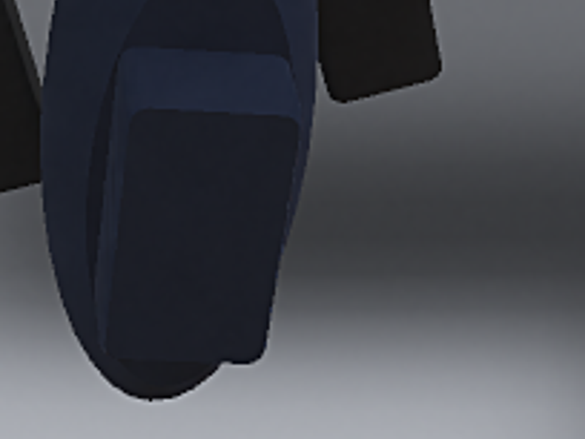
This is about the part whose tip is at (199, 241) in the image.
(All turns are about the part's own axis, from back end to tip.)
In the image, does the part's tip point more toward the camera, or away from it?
Toward
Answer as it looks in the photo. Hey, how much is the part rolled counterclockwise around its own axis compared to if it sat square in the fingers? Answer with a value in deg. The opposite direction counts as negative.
-20
